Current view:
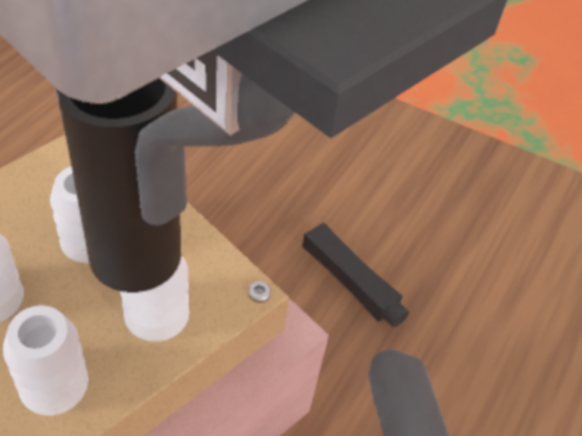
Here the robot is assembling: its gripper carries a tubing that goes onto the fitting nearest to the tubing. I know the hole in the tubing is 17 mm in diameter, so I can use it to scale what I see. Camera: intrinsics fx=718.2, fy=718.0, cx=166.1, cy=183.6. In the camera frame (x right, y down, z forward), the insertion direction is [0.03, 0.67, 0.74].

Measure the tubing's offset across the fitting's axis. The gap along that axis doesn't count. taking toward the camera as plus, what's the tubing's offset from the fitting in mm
+2.5 mm
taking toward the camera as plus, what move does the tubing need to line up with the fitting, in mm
-2.5 mm
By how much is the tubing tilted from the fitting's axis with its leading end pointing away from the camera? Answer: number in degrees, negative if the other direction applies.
0
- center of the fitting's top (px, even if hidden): (151, 258)
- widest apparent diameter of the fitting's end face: 56 px
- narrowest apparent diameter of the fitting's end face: 45 px
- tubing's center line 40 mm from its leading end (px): (121, 121)
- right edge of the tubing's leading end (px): (181, 250)
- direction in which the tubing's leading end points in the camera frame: [0.03, 0.68, 0.73]
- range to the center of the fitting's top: 16.7 cm
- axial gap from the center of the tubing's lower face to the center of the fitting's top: 5.3 mm
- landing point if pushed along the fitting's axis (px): (136, 268)
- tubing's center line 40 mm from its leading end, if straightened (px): (120, 122)
